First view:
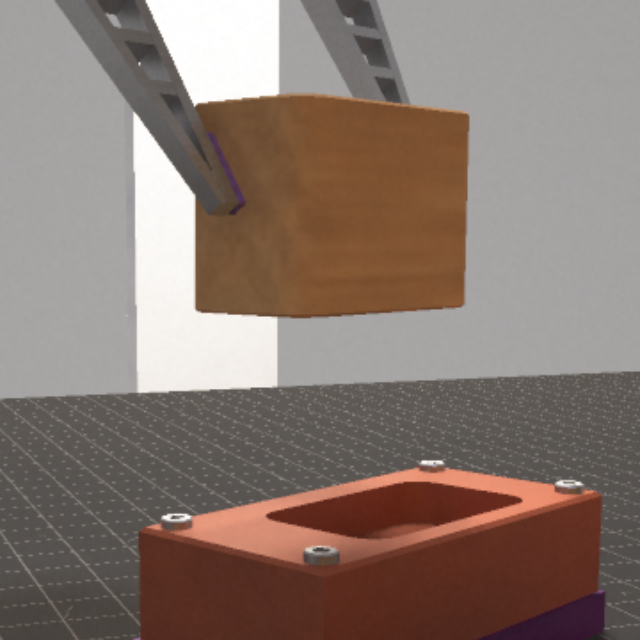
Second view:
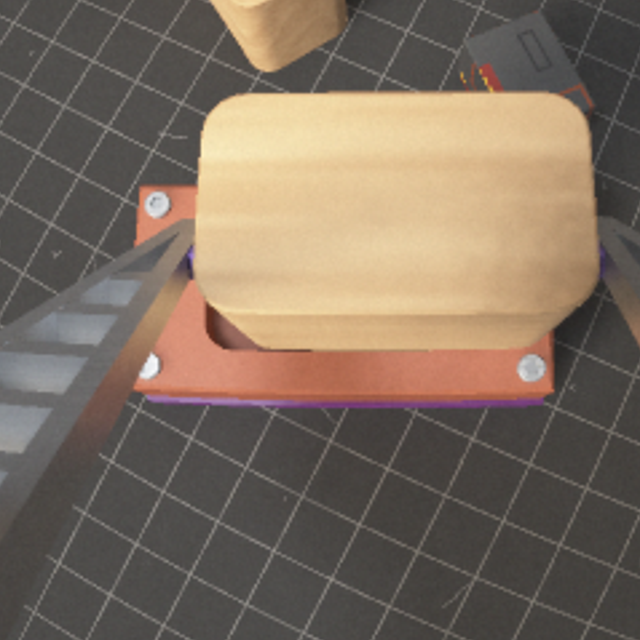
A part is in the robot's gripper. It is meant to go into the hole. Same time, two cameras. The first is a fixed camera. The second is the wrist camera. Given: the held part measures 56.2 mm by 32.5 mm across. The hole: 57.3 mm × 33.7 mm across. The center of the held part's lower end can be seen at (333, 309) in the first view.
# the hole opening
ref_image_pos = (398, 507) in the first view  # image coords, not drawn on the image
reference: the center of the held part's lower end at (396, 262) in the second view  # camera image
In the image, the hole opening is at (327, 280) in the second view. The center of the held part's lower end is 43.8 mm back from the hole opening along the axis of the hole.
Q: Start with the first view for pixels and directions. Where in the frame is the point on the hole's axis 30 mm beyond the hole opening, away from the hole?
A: (400, 371)

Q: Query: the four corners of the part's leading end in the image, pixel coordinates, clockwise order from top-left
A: (185, 311), (359, 301), (472, 306), (301, 318)

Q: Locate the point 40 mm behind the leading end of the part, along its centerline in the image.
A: (335, 111)

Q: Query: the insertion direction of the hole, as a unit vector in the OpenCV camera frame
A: [0.00, 0.99, 0.15]

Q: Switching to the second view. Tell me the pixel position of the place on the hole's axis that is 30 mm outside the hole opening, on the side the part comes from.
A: (316, 250)

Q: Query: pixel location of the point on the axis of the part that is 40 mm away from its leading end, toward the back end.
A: (396, 199)

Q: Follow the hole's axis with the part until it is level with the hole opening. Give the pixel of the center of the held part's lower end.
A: (396, 303)

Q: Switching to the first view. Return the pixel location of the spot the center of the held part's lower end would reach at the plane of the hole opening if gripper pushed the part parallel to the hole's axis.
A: (331, 515)

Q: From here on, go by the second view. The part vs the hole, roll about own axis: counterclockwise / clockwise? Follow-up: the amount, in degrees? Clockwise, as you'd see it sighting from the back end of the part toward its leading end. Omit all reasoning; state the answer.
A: 0°

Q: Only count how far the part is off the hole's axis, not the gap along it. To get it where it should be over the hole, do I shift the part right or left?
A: left

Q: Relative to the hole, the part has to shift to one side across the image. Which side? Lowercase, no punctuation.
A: left

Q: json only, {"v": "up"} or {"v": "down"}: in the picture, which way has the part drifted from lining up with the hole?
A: {"v": "down"}

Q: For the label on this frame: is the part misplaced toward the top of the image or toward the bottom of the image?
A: Bottom
